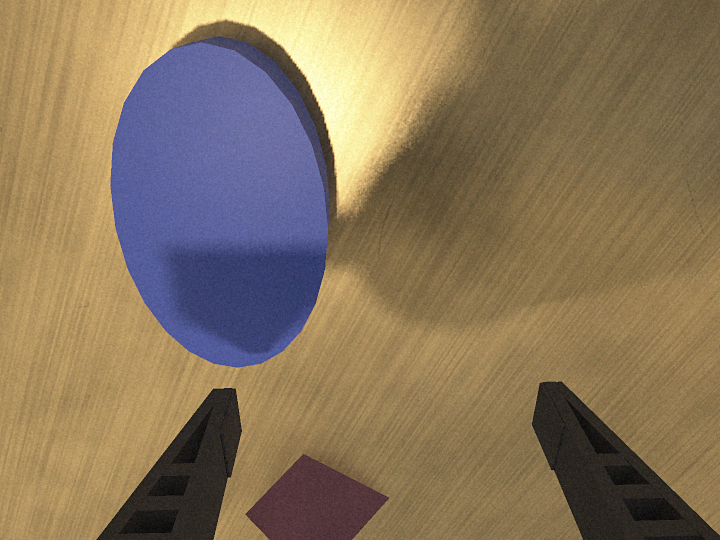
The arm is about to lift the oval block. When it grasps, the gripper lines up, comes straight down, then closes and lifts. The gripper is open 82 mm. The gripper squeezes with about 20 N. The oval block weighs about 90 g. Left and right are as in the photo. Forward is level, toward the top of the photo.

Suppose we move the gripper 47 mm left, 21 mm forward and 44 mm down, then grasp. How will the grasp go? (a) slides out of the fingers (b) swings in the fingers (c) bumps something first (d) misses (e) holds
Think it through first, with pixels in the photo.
Open fingertips: [111, 270] and [361, 266]
Their height above the table: 8 mm
Way in: clear.
The fingers overlap it by 13 mm from their tips.
Width at the pads: 58 mm
Once gripped, the pads press on it about 10° from head-on.
Weight: about 90 g
Center of mass: [229, 216], 20 mm horizontally from the middle of where it's gripped
The pads can hold that.
Answer: e

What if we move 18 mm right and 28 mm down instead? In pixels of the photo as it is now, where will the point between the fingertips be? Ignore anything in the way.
[437, 346]

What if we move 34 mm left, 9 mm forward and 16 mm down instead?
[268, 346]

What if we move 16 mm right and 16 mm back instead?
[441, 447]

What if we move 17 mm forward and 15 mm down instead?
[385, 325]
